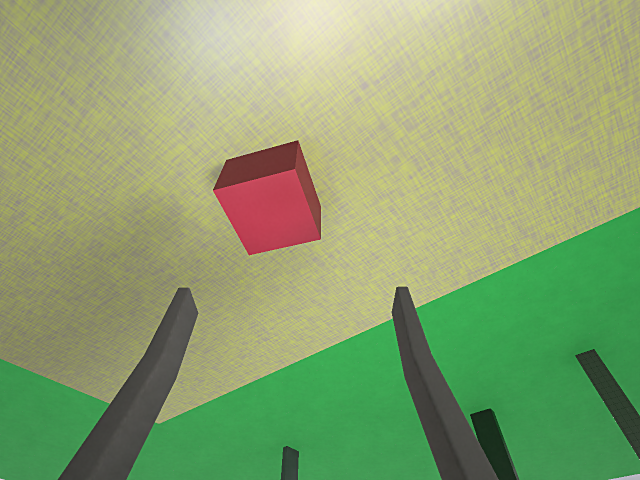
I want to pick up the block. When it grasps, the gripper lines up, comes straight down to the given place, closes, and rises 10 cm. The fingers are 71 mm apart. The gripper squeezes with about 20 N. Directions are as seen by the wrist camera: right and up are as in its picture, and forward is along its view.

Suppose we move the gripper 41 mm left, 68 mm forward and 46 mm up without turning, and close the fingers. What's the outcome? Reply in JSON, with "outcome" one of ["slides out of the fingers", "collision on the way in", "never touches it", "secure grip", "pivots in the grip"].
{"outcome": "collision on the way in"}

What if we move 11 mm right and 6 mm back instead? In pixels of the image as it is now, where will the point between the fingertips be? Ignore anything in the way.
[326, 304]

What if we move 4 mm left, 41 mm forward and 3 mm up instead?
[291, 279]
